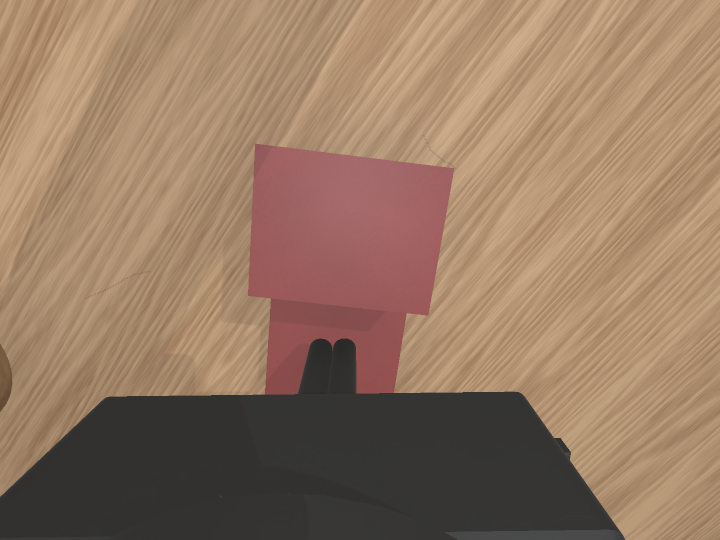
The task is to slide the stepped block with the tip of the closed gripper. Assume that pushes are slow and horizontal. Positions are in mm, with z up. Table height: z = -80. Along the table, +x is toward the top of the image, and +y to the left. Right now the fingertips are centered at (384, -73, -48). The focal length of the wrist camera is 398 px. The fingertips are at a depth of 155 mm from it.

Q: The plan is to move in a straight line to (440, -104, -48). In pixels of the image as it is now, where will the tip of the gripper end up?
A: (417, 215)

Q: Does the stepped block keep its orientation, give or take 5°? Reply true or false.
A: false
